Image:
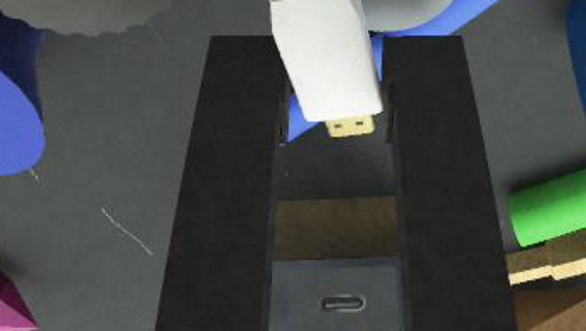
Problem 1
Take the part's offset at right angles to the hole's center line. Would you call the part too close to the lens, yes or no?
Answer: No
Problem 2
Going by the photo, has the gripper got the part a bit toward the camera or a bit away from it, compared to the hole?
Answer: A bit away from the camera, 16 mm.
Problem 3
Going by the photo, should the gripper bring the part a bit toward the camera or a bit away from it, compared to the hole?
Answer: A bit toward the camera, 16 mm.
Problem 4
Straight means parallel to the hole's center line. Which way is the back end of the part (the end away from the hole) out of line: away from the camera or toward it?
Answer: Toward it
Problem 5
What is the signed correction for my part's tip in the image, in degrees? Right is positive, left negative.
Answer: -7°
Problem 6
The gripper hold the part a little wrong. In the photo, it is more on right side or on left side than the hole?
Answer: Right side
